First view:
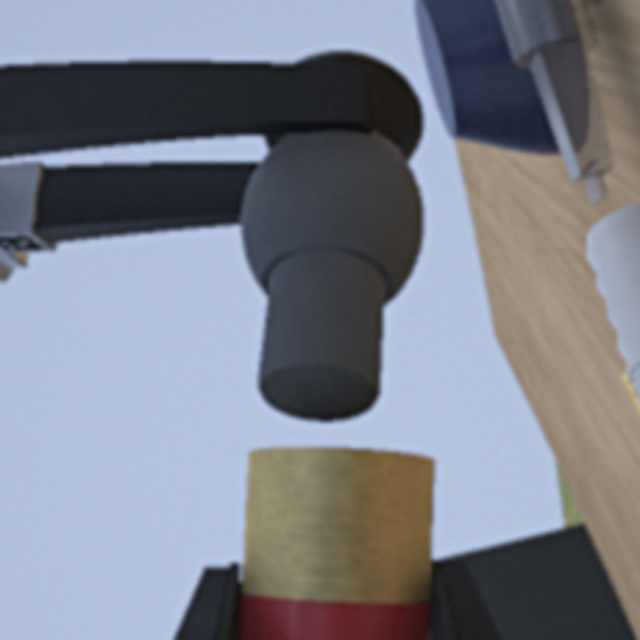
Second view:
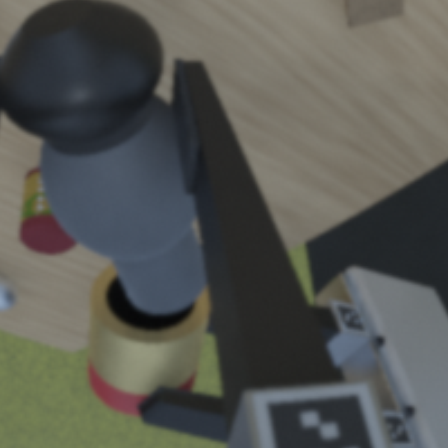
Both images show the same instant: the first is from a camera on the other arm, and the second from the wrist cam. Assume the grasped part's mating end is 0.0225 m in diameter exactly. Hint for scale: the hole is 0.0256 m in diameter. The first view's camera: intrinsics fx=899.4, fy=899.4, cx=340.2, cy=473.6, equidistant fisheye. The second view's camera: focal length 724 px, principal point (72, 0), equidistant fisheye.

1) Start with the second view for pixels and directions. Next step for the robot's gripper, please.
Tilt the grasped part's tail end 20° right and 4° away from the camera, pivoting on its leading end. Shift the grasped part 4.4 mm left and 3.7 mm away from the camera. Then guide it straight in.
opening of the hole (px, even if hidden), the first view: (341, 457)
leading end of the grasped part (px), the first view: (318, 394)
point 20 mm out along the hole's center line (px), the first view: (346, 350)
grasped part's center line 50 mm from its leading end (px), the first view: (335, 189)
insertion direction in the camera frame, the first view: [-0.04, 1.00, -0.08]
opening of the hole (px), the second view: (150, 296)
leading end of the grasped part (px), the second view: (168, 282)
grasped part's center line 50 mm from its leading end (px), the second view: (110, 144)
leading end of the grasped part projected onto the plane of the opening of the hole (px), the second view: (165, 307)
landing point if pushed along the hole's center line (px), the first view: (315, 454)
